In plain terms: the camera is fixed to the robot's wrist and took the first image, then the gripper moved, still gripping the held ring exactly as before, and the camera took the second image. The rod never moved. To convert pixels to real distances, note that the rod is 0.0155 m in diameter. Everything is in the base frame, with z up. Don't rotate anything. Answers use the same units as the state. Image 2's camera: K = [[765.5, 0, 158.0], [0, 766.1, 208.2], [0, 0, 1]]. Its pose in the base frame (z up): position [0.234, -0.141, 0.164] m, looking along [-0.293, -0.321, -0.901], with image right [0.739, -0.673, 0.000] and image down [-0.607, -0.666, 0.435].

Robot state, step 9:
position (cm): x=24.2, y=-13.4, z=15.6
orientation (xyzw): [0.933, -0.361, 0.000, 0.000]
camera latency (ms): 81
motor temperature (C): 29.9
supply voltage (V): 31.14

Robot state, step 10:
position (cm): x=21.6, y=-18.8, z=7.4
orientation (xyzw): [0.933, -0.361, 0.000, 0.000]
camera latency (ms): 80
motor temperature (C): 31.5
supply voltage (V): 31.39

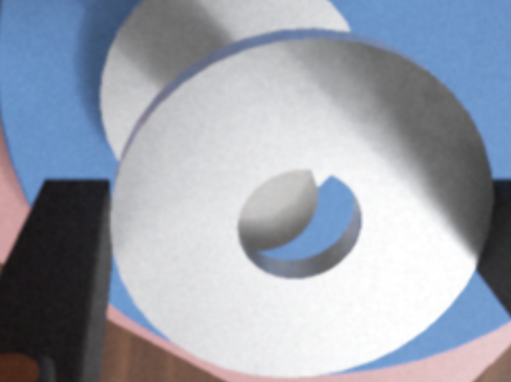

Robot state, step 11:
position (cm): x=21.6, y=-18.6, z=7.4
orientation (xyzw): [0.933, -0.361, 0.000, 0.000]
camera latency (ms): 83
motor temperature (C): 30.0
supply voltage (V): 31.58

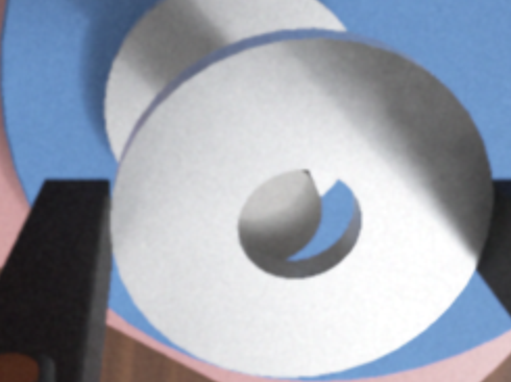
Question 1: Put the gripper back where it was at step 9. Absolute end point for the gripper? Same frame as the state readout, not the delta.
x=24.2, y=-13.4, z=15.6
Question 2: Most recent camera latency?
83 ms
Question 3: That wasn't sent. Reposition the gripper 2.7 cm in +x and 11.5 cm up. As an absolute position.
x=24.3, y=-18.6, z=18.9
